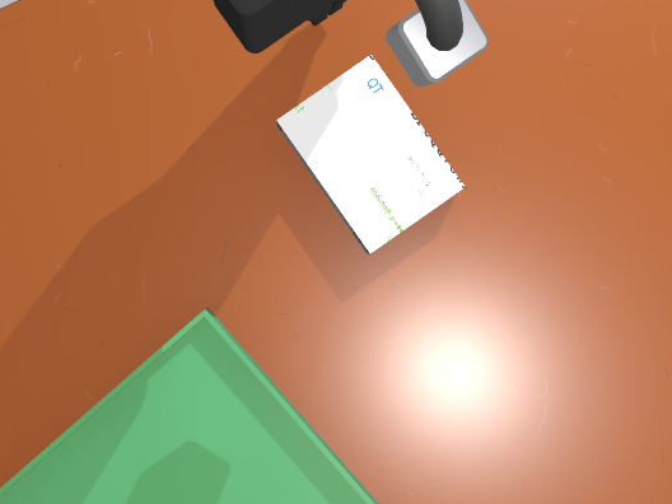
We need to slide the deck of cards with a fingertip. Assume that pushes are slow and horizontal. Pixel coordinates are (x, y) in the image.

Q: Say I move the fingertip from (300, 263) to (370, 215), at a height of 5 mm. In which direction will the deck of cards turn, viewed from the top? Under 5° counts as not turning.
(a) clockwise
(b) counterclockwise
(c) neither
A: b
